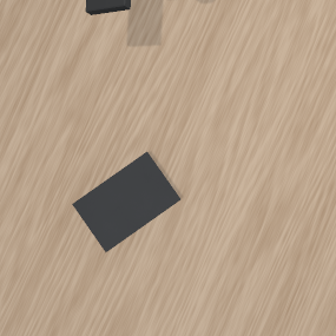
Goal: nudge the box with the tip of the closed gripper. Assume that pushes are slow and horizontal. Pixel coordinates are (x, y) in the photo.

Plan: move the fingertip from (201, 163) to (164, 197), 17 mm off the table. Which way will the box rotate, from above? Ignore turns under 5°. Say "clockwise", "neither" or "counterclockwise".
clockwise
